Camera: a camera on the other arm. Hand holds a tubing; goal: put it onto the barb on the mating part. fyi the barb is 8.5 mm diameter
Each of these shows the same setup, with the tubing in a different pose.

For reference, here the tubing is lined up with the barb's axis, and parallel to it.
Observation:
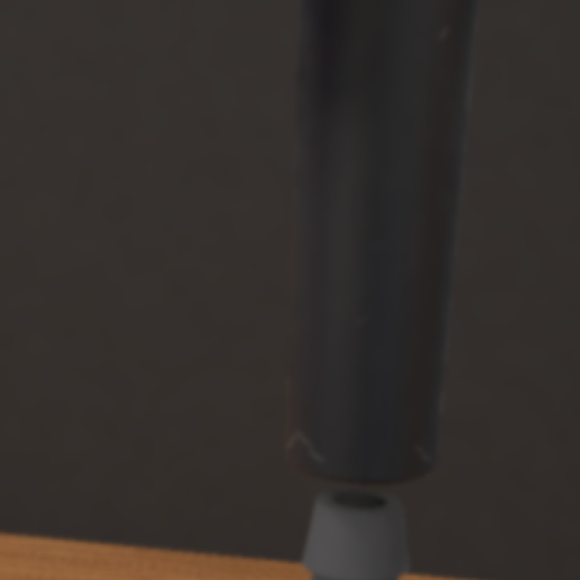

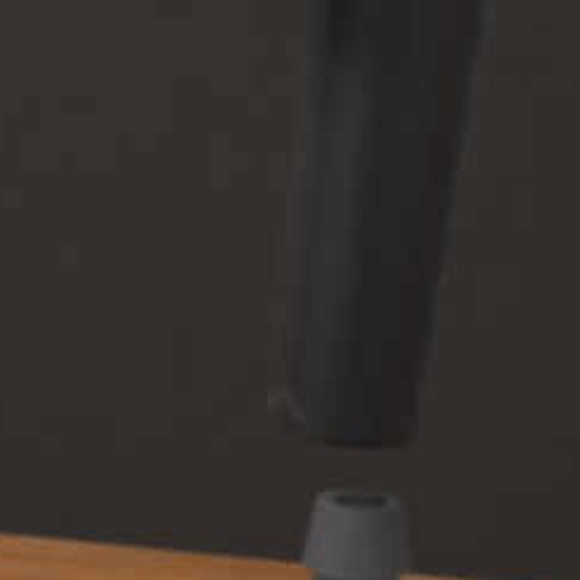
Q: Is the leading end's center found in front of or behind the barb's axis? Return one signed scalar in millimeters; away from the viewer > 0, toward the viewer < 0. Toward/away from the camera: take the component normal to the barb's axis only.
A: 1.0
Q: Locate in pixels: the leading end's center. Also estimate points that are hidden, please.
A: (341, 427)
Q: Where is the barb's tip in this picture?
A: (359, 501)

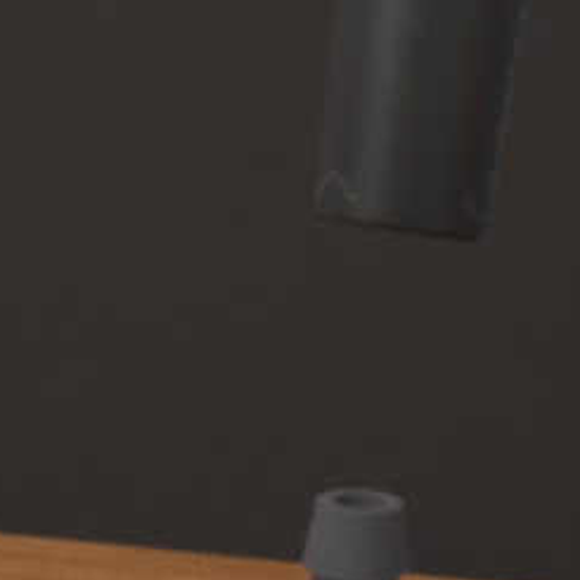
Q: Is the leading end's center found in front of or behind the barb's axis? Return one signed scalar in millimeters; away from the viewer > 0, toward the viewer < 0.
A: -4.0
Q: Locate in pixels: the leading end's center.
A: (398, 231)
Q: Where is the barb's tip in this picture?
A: (359, 501)

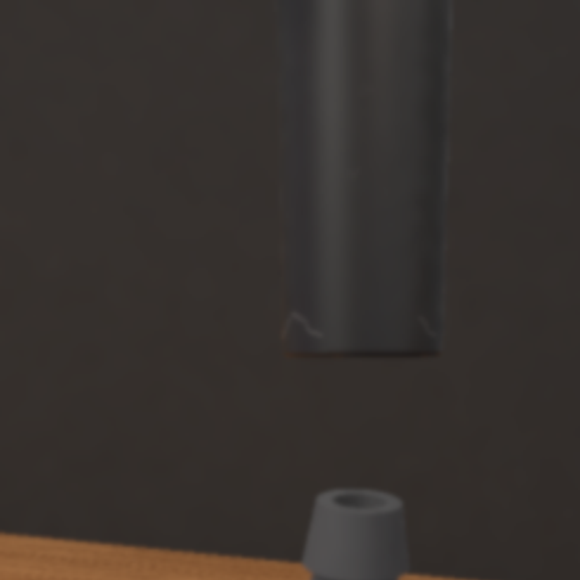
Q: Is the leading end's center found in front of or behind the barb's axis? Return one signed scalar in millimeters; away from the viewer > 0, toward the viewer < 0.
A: -1.2
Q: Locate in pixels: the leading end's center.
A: (362, 357)
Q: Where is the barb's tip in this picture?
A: (359, 501)

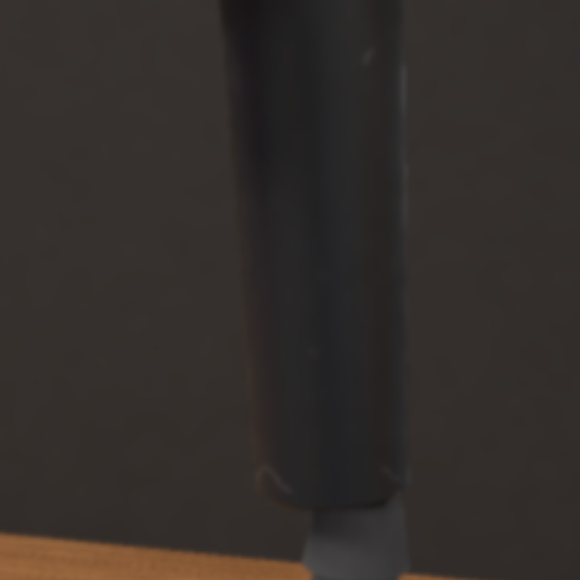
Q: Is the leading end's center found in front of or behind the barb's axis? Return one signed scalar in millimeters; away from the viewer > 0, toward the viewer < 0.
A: -1.3
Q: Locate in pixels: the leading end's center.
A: (333, 488)
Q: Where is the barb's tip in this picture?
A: (359, 501)

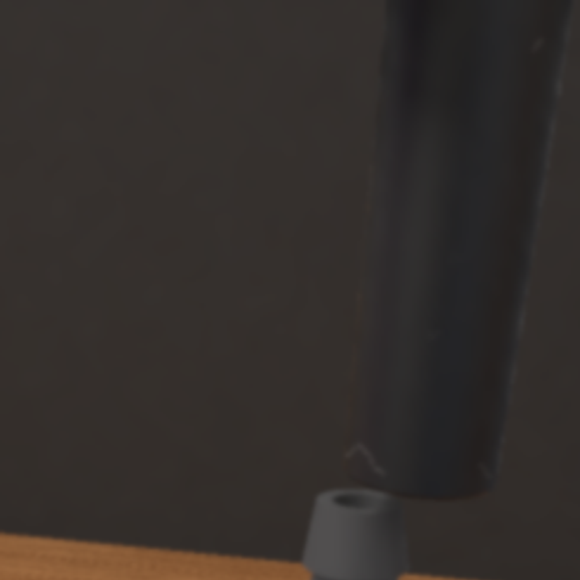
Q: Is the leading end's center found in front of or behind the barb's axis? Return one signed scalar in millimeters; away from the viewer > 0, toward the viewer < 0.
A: -2.1
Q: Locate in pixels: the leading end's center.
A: (419, 477)
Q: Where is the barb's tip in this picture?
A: (359, 501)
